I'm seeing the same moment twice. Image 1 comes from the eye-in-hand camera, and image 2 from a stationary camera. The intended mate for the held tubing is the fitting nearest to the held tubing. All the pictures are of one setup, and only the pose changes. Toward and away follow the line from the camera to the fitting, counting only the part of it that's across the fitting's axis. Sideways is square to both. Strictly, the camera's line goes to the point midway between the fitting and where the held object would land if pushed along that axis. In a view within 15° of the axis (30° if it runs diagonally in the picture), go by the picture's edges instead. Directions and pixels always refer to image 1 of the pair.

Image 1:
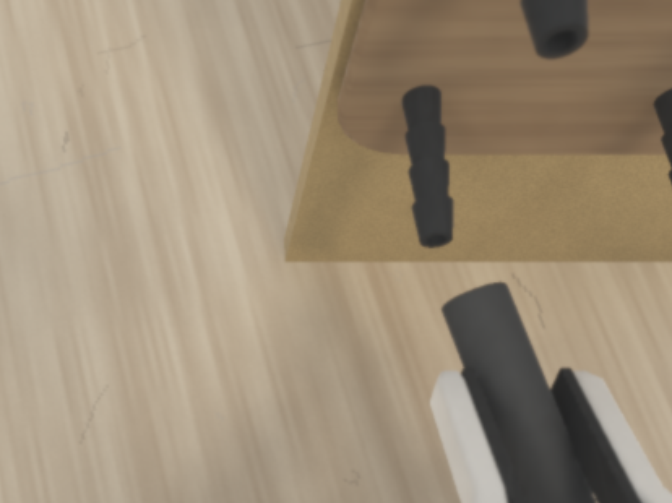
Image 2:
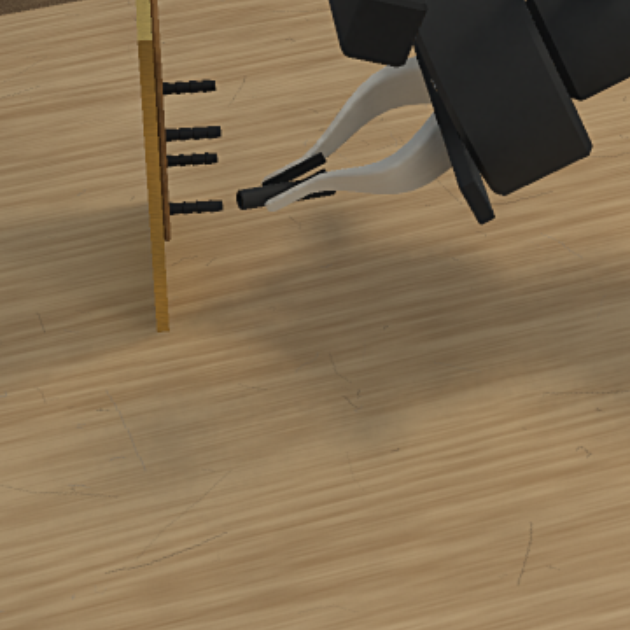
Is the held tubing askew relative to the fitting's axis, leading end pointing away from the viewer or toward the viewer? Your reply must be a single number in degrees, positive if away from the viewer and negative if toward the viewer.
-11

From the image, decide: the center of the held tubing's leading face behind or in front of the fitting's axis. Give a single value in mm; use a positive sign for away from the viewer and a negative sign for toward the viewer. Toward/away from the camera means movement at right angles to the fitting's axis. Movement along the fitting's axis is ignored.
2.3

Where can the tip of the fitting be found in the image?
(436, 240)

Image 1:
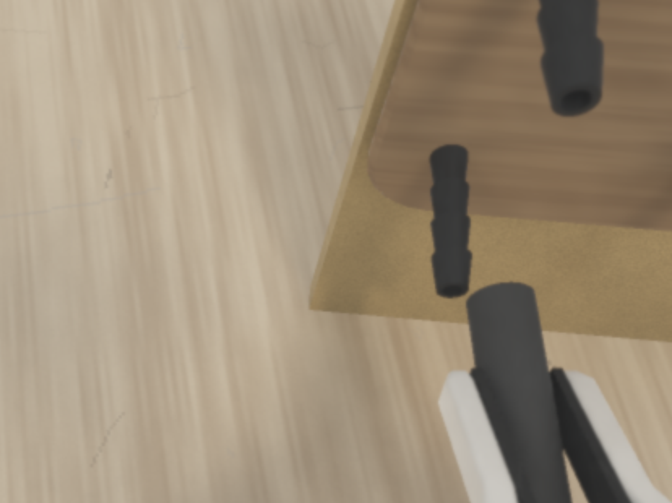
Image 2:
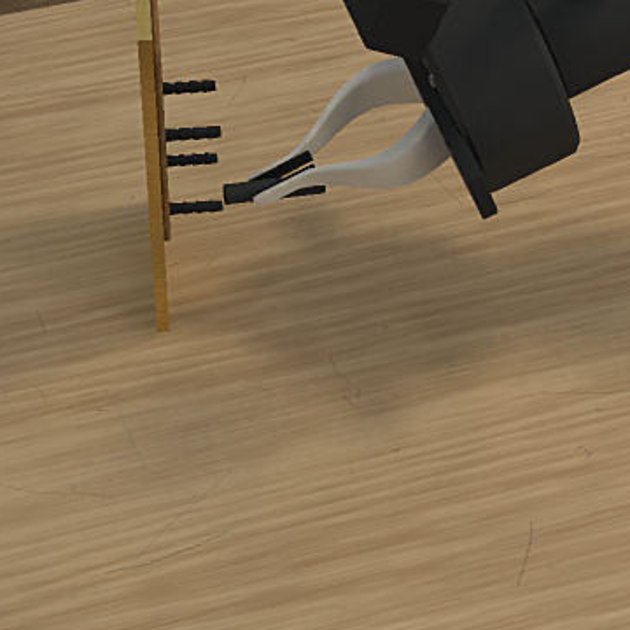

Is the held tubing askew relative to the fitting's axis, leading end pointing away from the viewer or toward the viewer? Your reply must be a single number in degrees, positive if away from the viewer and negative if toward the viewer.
-2

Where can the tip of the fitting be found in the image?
(452, 290)

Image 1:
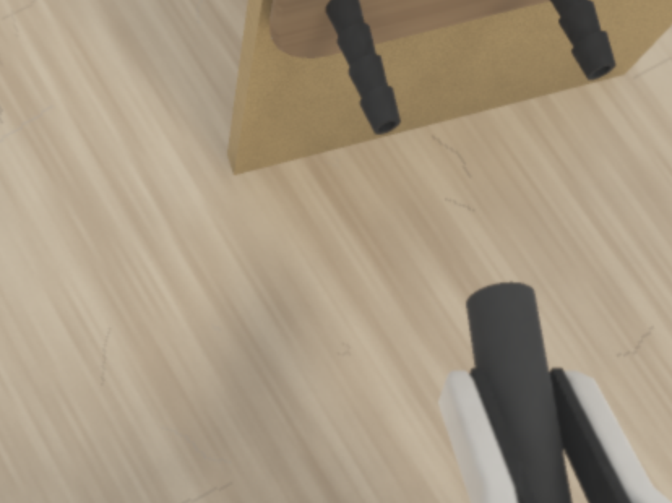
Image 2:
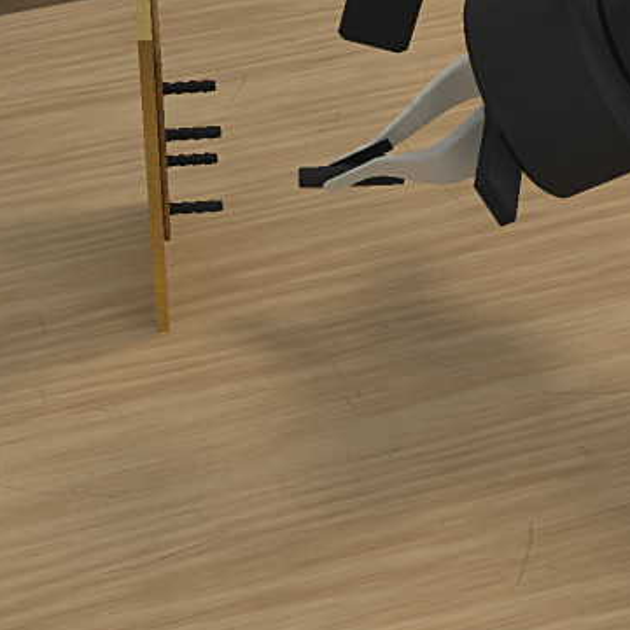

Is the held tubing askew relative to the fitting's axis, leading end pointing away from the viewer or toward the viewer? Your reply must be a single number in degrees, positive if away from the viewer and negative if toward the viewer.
16

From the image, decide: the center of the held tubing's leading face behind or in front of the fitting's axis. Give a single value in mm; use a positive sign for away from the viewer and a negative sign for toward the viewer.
-7.8

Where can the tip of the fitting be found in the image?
(387, 126)

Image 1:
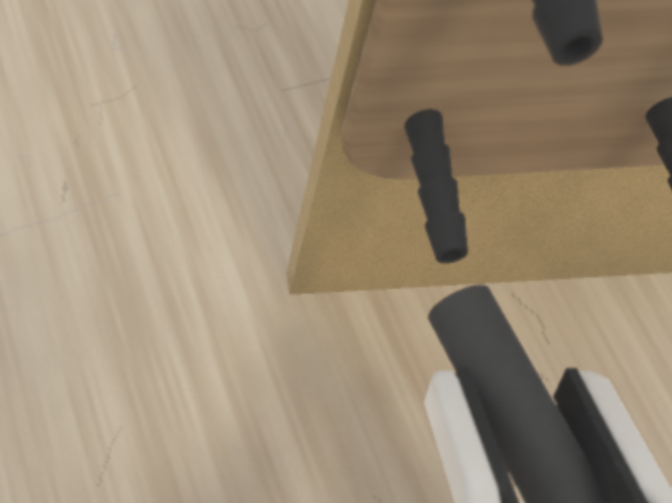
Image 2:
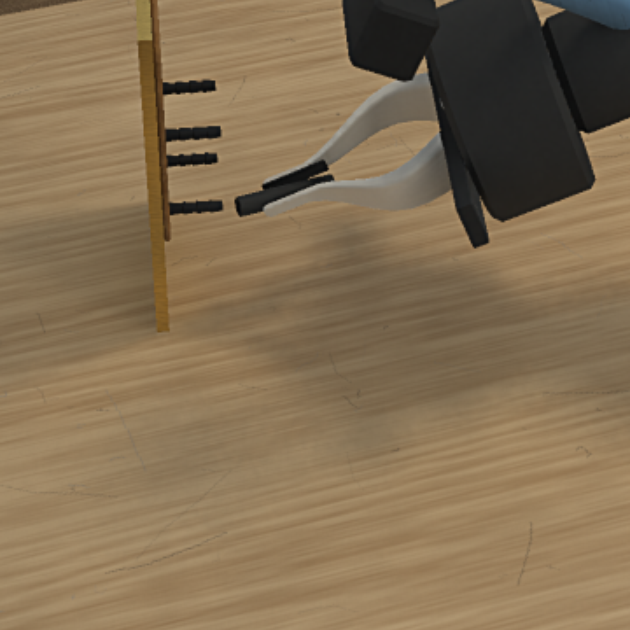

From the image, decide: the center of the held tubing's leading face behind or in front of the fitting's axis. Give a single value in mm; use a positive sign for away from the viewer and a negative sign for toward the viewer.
1.0

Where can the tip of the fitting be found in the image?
(451, 255)
